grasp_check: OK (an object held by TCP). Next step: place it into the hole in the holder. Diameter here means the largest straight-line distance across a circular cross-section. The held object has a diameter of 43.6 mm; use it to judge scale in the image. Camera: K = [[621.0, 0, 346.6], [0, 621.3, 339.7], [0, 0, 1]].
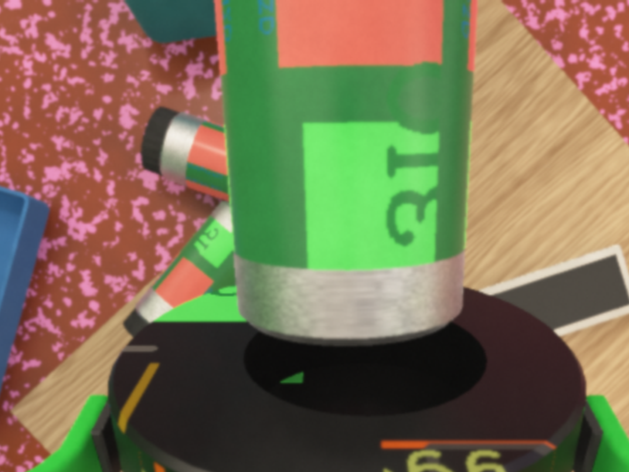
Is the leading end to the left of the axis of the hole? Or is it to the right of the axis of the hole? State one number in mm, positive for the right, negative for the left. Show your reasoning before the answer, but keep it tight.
Leading end at (350, 312), hole at (364, 350)
Gap along the axis ≈ 10.1 mm
Pushed straight in, it lands at (349, 357)
Its miss has a component of 14.7 px to the left
Scale that way ≈ 4.81 px/mm
Offset = 14.7 / 4.81 = 3.1 mm
So: -3.1

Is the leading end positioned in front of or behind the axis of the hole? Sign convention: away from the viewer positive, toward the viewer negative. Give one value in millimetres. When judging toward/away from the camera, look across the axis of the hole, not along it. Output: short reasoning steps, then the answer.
Leading end at (350, 312), hole at (364, 350)
Gap along the axis ≈ 10.1 mm
Pushed straight in, it lands at (349, 357)
Its miss has a component of 7.2 px toward the viewer
Scale that way ≈ 2.21 px/mm
Offset = 7.2 / 2.21 = 3.3 mm
So: -3.3

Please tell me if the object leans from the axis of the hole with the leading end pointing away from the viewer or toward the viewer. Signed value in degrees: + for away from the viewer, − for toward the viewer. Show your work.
If it were straight, the object would be seen about 67° from end-on
It's seen about 73° from end-on
Its tail end leans 73 - 67 = 6° away from the viewer, so its leading end points toward the viewer
So: -6
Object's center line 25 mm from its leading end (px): (348, 182)
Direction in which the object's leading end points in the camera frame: [0.01, 0.94, 0.33]
